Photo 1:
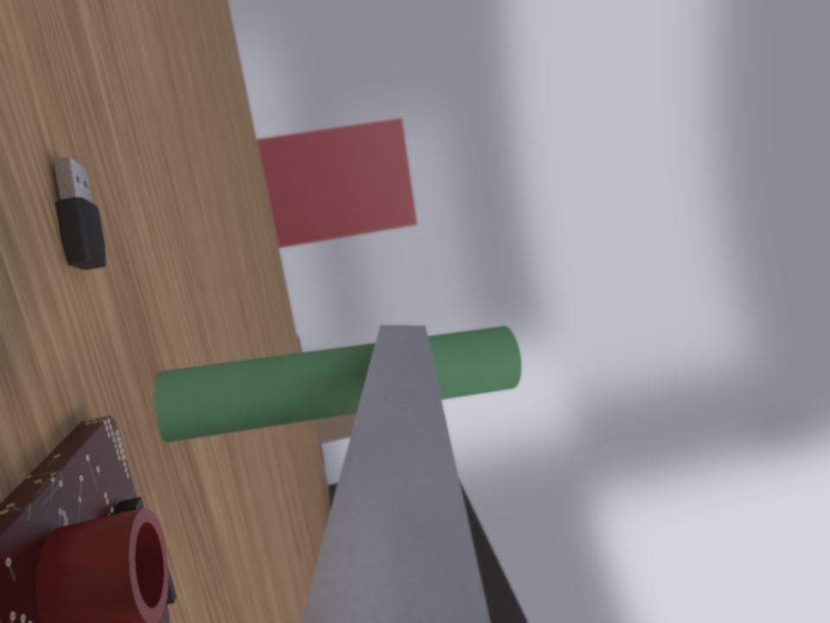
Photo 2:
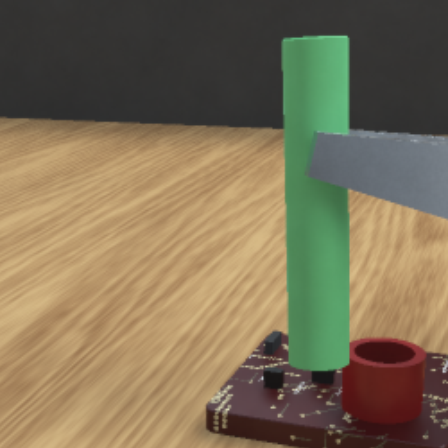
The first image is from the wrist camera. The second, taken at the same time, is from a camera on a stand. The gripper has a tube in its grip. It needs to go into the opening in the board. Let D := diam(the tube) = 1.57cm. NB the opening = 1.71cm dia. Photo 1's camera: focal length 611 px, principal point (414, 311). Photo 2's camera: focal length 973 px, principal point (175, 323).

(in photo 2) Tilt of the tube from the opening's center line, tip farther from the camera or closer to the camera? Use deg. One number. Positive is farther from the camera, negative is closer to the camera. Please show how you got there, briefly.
If it were straight, the tube would be seen about 68° from end-on
It's seen about 73° from end-on
Its rear end leans 73 - 68 = 5° farther from the camera, so its tip points closer to the camera
=> -5

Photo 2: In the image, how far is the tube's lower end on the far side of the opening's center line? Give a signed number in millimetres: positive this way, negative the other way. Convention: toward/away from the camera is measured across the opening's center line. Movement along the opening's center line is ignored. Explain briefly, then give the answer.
Photo 2: tip at (318, 361), opening at (384, 351)
Photo 1: tip at (162, 406), opening at (150, 564)
Let g be the gap along the axis, d the offset away from photo 2's camera, and s the offset to the right in photo 2
s ≈ -17.4 mm
In photo 2 it looks -3.7 mm out along the axis: 0.93 g + 0.37 d + 0.01 s = -3.7
In photo 1 it looks -31.5 mm across the axis (down is positive): 0.75 d + 0.66 s = -31.5
Solving: g = 6.8 mm, d = -26.7 mm
=> -26.7

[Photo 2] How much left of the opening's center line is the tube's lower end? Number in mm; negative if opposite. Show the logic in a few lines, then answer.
Tip at (318, 361), opening at (384, 351)
Gap along the axis ≈ 6.8 mm
Pushed straight in, it lands at (317, 385)
Its miss has a component of 64.6 px left
Scale that way ≈ 3.72 px/mm
Offset = 64.6 / 3.72 = 17.4 mm
=> 17.4
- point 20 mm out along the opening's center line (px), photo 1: (246, 542)
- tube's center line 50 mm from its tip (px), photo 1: (386, 374)
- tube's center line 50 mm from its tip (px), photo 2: (316, 167)
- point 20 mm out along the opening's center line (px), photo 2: (388, 284)
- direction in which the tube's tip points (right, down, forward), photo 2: [0.05, 0.97, 0.25]
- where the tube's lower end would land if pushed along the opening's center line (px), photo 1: (130, 413)

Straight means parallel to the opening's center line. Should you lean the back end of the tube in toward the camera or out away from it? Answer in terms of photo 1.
toward

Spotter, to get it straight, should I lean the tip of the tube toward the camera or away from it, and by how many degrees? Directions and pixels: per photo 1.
Away from the camera, 5°

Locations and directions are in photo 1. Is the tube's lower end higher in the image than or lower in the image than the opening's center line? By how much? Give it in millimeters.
higher, 31.8 mm
